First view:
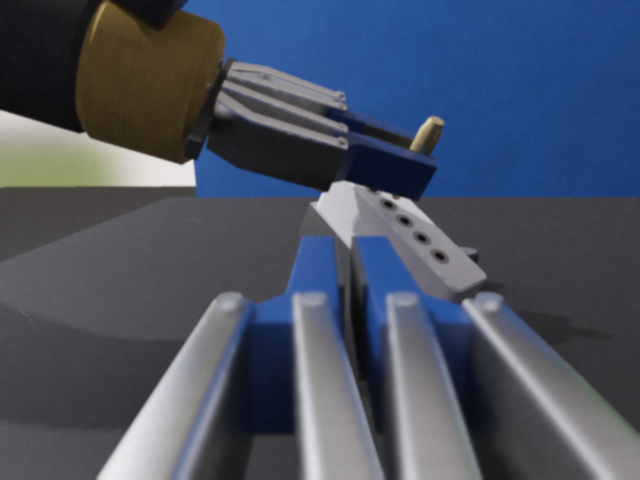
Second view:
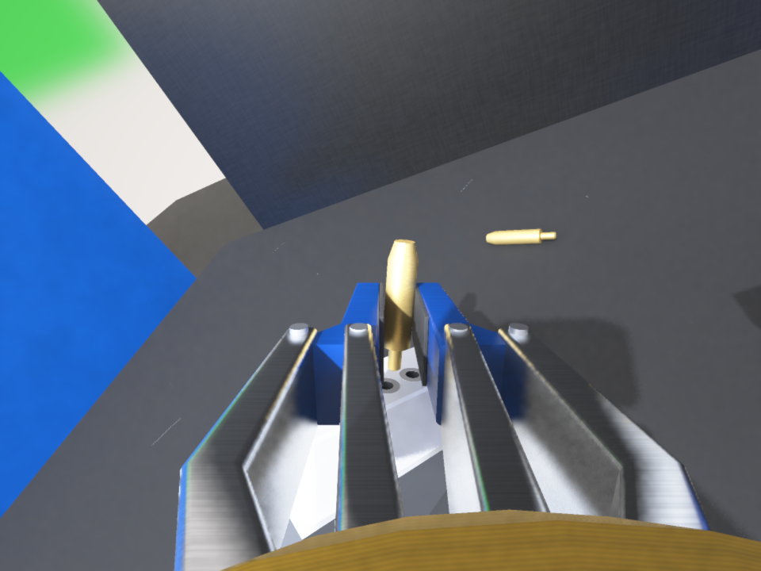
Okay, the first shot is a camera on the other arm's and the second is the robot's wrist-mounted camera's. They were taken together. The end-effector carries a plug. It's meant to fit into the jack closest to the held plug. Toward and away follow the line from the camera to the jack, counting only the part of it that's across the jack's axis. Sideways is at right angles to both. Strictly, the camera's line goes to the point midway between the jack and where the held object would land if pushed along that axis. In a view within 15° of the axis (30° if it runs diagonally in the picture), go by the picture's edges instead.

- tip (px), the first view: [395, 197]
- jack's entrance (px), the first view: [388, 204]
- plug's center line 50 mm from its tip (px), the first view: [434, 124]
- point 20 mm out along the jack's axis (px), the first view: [402, 177]
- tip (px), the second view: [393, 368]
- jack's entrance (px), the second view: [386, 385]
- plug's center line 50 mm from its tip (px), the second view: [404, 248]
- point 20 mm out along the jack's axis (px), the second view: [387, 341]
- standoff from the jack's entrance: 7.6 mm
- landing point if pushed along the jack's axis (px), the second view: [393, 385]
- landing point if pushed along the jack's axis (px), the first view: [389, 207]

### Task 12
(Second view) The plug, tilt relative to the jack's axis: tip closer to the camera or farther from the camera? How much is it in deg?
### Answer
farther, 1 degree

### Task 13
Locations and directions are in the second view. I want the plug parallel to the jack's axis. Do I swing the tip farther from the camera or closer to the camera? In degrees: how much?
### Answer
closer, 1 degree

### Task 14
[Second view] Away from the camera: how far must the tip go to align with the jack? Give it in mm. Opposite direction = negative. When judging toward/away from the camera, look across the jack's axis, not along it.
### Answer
-0.6

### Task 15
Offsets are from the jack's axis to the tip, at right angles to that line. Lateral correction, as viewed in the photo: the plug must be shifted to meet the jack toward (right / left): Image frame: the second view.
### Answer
Left

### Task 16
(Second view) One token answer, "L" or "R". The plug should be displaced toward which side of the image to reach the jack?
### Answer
L

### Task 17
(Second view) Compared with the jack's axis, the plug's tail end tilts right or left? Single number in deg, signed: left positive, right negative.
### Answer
-2

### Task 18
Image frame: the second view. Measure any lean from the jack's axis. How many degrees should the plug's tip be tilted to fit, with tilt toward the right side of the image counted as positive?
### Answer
2°

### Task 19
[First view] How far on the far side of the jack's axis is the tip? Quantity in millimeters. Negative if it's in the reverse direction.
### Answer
-2.6

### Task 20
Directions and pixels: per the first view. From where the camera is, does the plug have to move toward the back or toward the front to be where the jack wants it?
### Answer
back
